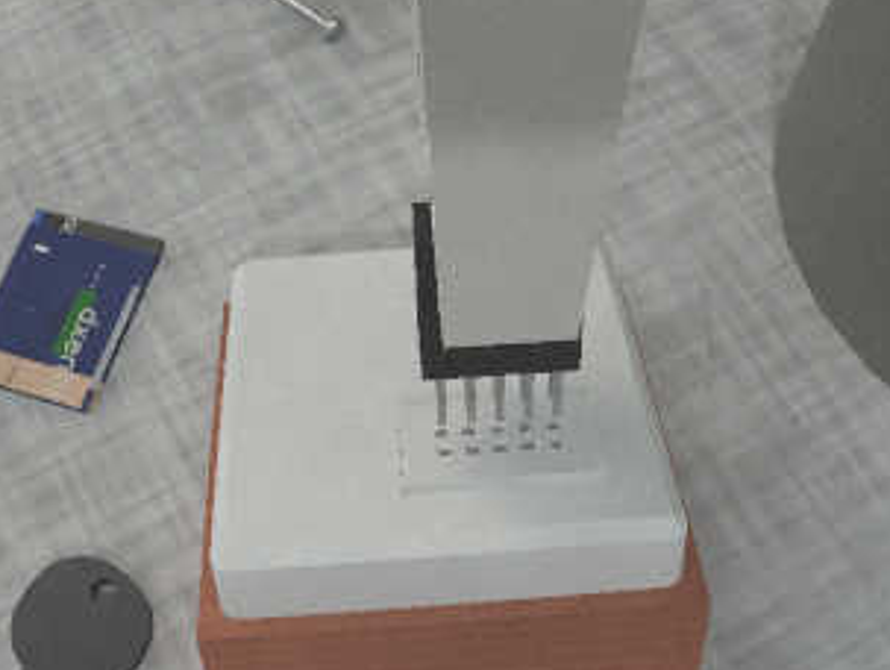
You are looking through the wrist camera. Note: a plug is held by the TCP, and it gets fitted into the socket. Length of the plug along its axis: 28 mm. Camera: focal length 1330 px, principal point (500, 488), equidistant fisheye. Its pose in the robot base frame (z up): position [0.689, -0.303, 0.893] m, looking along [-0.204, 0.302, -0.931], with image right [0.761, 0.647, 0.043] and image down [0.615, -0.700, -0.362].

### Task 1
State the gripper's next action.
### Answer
It's lined up and straight, so push it straight in.
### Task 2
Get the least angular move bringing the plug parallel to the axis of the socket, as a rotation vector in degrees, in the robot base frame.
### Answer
[0, 0, 0]
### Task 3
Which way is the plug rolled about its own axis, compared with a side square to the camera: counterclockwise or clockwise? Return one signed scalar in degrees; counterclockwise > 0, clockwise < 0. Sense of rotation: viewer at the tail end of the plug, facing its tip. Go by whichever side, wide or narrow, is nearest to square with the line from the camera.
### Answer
6
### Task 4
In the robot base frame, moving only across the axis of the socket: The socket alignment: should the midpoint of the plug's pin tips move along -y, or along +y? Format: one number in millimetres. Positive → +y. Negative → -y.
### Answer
0.1
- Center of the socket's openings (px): (499, 437)
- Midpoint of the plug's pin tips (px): (498, 409)
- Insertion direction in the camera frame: [0.00, 0.72, 0.70]
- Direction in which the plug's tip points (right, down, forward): [0.00, 0.72, 0.70]
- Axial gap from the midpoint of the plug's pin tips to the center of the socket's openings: 4.6 mm
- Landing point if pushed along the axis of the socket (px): (498, 437)
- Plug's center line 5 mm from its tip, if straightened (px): (498, 378)
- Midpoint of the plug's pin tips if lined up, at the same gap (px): (499, 409)
